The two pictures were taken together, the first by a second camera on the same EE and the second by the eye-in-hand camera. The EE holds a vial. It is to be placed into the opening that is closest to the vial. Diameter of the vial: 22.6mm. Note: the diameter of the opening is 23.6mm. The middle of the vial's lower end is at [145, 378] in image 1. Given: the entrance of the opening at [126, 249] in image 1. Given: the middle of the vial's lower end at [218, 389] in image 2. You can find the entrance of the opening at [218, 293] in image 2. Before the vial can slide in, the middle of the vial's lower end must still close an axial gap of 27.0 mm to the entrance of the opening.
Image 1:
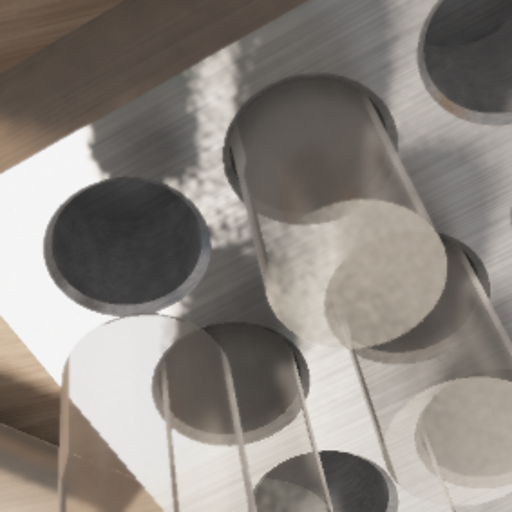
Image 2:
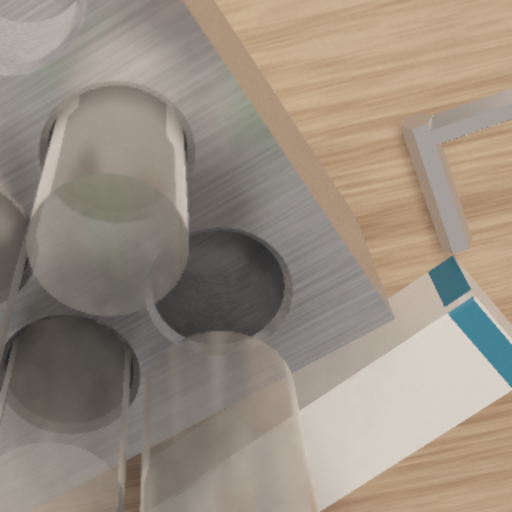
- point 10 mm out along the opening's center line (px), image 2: [222, 327]

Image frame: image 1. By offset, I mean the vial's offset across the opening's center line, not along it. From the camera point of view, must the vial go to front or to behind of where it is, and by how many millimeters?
To front, 1.2 mm

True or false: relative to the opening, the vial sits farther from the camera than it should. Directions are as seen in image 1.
True

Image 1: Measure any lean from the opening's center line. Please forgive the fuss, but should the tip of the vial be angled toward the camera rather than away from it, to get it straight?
Yes
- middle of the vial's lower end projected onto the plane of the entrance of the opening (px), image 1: [136, 254]
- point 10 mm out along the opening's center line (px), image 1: [129, 290]
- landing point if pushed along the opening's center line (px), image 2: [210, 287]
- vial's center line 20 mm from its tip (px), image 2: [226, 494]

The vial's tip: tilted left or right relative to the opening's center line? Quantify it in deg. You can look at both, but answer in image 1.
0 degrees

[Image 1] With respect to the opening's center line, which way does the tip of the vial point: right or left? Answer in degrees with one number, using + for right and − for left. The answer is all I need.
0
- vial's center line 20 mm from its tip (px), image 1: [154, 497]
